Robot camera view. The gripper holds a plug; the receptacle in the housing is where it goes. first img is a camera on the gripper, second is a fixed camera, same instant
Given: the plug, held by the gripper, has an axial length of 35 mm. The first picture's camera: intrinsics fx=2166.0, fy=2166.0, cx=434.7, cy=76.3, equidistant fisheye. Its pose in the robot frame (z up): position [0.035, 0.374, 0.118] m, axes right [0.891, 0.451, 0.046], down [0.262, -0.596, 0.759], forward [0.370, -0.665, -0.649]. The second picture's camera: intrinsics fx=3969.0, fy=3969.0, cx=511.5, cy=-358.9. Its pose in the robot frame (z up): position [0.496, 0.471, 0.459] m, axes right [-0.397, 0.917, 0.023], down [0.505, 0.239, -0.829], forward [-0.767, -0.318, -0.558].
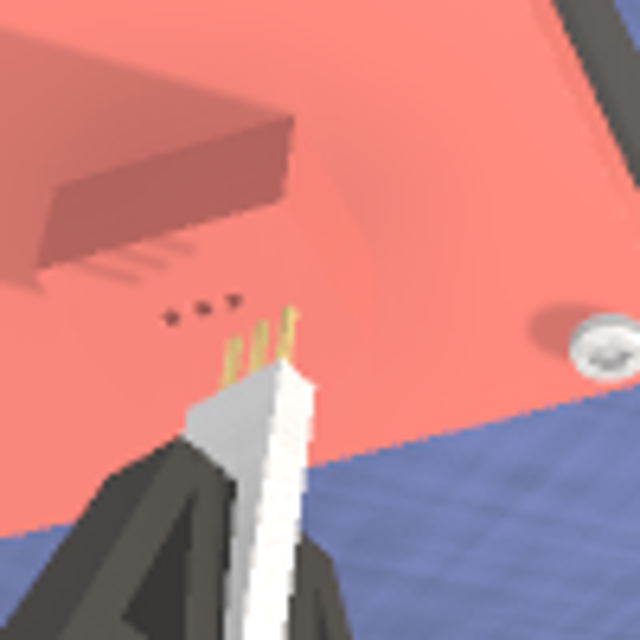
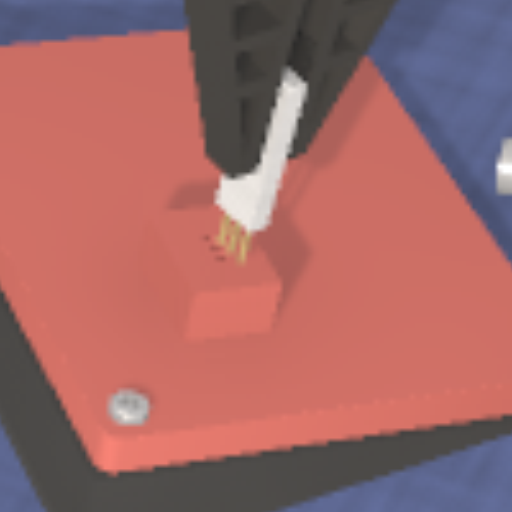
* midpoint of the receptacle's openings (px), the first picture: [201, 310]
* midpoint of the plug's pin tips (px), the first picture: [262, 325]
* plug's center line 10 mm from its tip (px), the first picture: [247, 424]
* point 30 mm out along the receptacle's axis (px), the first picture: [147, 635]
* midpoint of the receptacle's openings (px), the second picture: [214, 247]
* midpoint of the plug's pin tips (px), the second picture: [230, 252]
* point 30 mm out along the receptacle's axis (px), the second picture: [250, 94]
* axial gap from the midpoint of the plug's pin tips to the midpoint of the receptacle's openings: 3.3 mm
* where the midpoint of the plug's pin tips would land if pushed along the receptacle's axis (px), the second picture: [226, 268]
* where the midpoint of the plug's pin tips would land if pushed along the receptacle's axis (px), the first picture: [266, 293]
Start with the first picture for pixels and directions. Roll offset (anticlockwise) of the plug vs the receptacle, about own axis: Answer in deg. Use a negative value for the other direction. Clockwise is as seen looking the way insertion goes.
15.8
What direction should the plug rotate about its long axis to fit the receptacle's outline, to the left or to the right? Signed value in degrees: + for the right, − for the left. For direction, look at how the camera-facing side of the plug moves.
15.8
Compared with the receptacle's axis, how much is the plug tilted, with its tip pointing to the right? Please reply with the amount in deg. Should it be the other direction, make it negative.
0.8
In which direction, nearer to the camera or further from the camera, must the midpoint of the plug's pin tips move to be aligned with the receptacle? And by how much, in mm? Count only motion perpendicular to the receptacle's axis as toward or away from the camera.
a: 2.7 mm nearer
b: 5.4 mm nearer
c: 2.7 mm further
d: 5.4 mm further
c
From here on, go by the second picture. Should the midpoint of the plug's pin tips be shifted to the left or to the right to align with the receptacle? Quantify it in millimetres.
2.6 mm left
